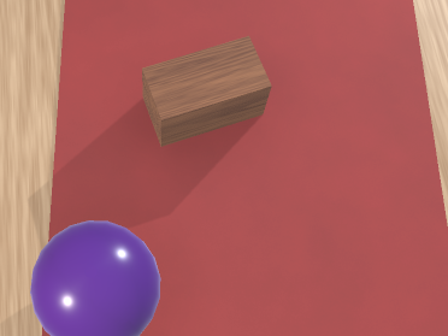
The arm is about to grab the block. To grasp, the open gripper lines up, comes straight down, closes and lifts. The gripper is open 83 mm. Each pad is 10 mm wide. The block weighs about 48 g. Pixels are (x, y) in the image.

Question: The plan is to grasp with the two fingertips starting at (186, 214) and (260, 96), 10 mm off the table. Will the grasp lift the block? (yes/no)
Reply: no
